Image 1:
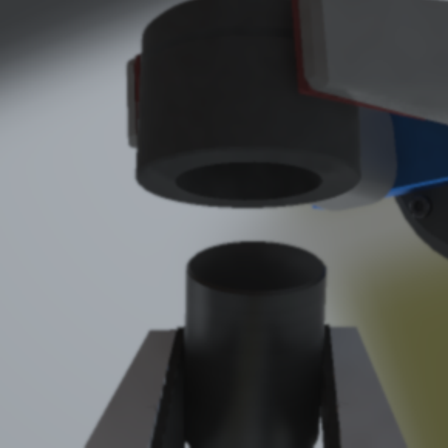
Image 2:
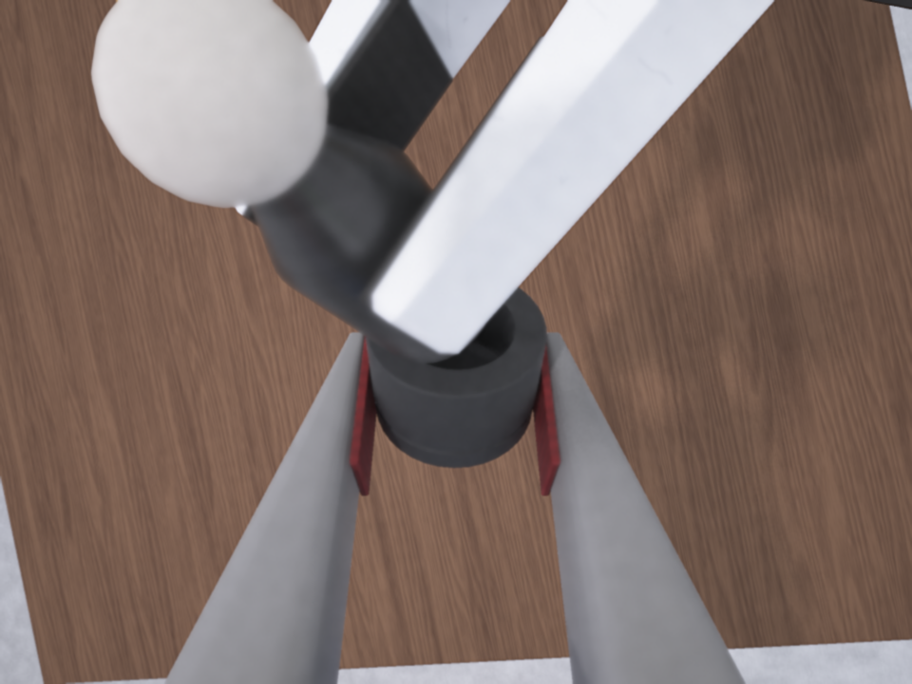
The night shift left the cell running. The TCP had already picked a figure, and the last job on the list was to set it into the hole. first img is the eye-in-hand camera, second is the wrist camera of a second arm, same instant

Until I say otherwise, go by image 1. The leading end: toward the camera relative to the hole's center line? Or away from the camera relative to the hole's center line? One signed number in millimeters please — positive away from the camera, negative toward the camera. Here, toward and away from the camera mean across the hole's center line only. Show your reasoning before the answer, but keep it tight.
Image 1: leading end at (256, 264), hole at (249, 182)
Image 2: leading end at (433, 301), hole at (456, 324)
Let g be the gap along the axis, d the offset away from image 1's camera, and s the offset to the right in image 1
s ≈ 1.2 mm
In image 1 it looks 12.3 mm out along the axis: 0.97 g + 0.26 d = 12.3
In image 2 it looks 3.6 mm out along the axis: 0.71 g - 0.51 d - 0.49 s = 3.6
Solving: g = 10.8 mm, d = 6.9 mm
Final answer: 6.9

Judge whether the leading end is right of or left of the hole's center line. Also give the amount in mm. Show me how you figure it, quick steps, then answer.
Leading end at (256, 264), hole at (249, 182)
Gap along the axis ≈ 10.9 mm
Pushed straight in, it lands at (256, 194)
Its miss has a component of 7.6 px right
Scale that way ≈ 6.58 px/mm
Offset = 7.6 / 6.58 = 1.2 mm
Final answer: 1.2 mm right

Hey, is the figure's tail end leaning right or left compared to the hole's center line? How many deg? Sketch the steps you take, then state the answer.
Leading end at (256, 264)
20 mm back along its center line: (252, 386)
If it were straight, that would be at (256, 403)
The difference has a component of 3.8 px left
At about 6.69 px/mm, that's 3.8 / 6.69 = 0.6 mm
Its tail end leans asin(0.6 / 20) = 2° that way, so its leading end points right
Final answer: 2° left

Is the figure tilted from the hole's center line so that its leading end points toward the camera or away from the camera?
toward
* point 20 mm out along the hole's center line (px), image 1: (248, 319)
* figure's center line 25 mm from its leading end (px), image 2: (350, 223)
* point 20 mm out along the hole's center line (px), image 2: (459, 235)
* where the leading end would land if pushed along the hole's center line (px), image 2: (433, 347)
